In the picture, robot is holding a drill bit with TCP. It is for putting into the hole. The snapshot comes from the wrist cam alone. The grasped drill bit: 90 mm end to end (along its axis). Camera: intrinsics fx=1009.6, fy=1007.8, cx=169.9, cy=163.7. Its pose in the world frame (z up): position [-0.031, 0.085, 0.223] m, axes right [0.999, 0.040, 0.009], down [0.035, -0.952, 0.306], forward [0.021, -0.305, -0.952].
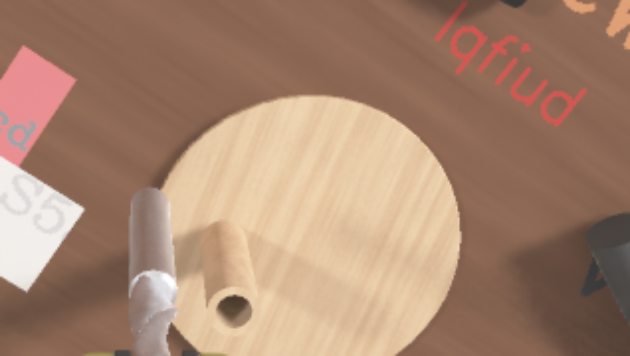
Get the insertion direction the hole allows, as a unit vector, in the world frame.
[0.00, 0.00, -1.00]
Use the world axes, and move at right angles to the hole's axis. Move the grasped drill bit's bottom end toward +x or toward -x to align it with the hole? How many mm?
+x, 18 mm
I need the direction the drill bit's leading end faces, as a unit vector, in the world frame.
[-0.02, -0.02, -1.00]
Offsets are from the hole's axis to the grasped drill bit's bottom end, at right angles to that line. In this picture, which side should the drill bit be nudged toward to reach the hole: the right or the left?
It should be nudged toward the right.
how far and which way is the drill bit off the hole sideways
14 mm left
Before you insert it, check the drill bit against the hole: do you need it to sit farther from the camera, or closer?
Farther
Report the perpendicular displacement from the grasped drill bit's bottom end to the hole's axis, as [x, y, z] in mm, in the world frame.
[17.7, -26.1, 0.0]
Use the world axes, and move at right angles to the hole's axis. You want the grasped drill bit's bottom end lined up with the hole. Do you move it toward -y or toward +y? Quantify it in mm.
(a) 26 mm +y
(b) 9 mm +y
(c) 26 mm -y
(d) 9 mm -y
c
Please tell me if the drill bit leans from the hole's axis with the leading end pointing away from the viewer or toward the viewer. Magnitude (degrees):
away, 1°
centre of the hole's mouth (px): (234, 311)
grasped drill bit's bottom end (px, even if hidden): (149, 204)
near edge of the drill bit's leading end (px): (148, 189)
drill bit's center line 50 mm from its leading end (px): (154, 324)
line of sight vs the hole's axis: 26°
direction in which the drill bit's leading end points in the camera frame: [-0.03, -0.29, 0.96]
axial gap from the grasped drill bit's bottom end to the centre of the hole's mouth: 10 mm
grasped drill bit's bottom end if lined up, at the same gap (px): (237, 335)
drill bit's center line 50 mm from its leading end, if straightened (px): (146, 330)
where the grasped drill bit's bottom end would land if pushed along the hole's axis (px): (150, 186)
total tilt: 2°
